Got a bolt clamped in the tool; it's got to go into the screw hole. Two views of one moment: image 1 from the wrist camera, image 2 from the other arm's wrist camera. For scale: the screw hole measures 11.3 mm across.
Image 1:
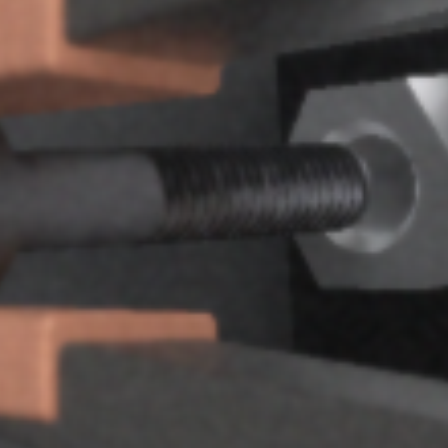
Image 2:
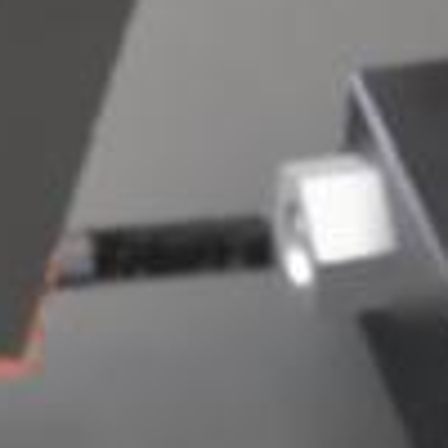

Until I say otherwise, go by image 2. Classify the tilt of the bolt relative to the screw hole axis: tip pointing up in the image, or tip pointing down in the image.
down

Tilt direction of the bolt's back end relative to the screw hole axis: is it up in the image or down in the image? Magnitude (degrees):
3.4 deg up

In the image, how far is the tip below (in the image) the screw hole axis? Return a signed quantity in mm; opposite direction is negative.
-0.5
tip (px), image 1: (335, 187)
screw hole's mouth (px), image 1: (361, 187)
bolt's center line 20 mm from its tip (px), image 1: (199, 193)
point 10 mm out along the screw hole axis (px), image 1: (294, 194)
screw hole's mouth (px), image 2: (296, 240)
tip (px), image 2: (270, 241)
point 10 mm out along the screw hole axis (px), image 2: (236, 249)
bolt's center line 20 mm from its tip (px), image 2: (148, 251)
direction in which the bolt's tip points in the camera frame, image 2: [0.99, -0.07, 0.11]
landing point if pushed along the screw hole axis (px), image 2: (296, 237)
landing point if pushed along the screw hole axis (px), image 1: (364, 184)

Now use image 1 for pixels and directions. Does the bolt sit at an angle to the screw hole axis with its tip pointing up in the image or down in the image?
down
